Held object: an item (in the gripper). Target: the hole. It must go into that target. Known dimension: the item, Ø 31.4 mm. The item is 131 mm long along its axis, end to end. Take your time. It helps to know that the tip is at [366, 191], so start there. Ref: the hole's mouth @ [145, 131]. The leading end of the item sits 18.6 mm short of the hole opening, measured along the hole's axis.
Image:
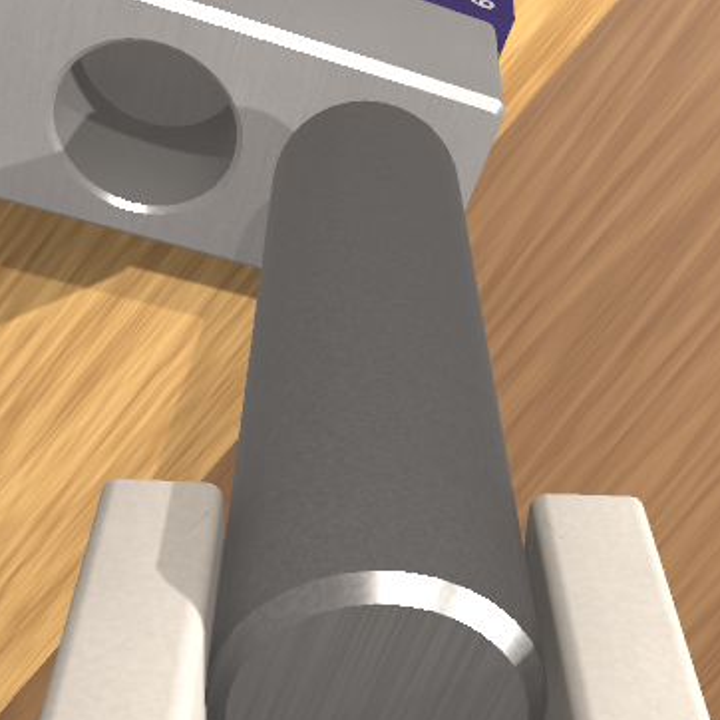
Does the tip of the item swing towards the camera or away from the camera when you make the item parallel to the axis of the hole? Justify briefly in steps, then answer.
Tip at [366, 191]
50 mm back along its center line: [369, 323]
If it were straight, that would be at [365, 386]
The difference has a component of 57.9 px towards the camera
At about 5.57 px/mm, that's 57.9 / 5.57 = 10.4 mm
Its back end leans asin(10.4 / 50) = 12° that way, so its tip points away from the camera
Answer: towards
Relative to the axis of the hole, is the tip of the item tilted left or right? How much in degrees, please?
right, 1 deg
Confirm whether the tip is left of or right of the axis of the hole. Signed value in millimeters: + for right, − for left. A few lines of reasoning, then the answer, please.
Tip at [366, 191], hole at [145, 131]
Gap along the axis ≈ 18.6 mm
Pushed straight in, it lands at [366, 132]
Its miss has a component of 220.4 px right
Scale that way ≈ 5.74 px/mm
Offset = 220.4 / 5.74 = 38.4 mm
Answer: 38.4
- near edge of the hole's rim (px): [148, 46]
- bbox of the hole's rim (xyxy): [52, 44, 236, 209]
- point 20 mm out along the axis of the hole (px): [132, 194]
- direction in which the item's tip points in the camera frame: [-0.06, -0.60, 0.79]
